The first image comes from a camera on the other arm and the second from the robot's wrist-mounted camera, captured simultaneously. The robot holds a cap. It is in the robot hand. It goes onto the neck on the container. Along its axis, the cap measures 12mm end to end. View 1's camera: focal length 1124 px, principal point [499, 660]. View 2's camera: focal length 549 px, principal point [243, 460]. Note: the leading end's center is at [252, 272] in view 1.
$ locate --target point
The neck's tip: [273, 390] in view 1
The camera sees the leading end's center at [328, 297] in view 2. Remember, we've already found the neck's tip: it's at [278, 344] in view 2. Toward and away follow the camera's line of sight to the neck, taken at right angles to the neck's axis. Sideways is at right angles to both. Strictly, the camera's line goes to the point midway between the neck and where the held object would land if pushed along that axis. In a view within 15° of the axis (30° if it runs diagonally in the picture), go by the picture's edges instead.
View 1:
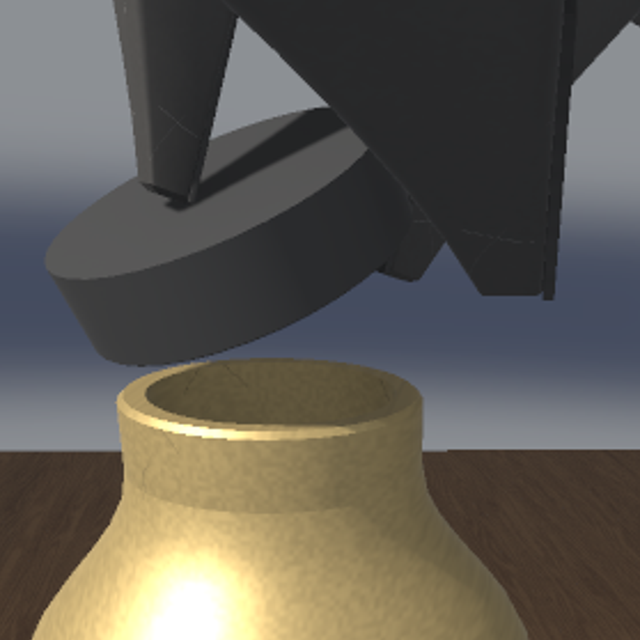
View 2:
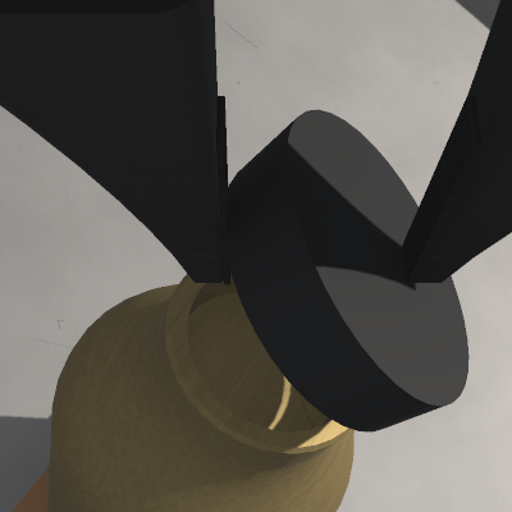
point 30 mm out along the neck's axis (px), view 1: [261, 168]
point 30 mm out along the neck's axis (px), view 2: [358, 244]
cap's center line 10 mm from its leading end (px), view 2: [379, 266]
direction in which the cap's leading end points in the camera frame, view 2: [-0.69, 0.28, 0.67]
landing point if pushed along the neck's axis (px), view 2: [288, 345]
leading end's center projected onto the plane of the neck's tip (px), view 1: [259, 392]
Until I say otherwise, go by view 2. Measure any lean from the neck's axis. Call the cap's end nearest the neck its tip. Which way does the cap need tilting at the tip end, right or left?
Right
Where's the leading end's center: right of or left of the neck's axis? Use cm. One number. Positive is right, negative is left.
0.16
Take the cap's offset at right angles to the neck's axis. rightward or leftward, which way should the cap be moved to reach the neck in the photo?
leftward
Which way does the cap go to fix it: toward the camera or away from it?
Toward the camera, 1.3 mm.
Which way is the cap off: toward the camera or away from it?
Away from the camera, 1.3 mm.
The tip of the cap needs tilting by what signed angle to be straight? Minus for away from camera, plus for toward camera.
-17.7°
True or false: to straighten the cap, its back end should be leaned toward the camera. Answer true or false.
true
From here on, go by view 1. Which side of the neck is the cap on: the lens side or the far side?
the lens side
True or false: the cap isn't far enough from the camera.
True
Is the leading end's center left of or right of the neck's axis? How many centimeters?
0.20 cm left
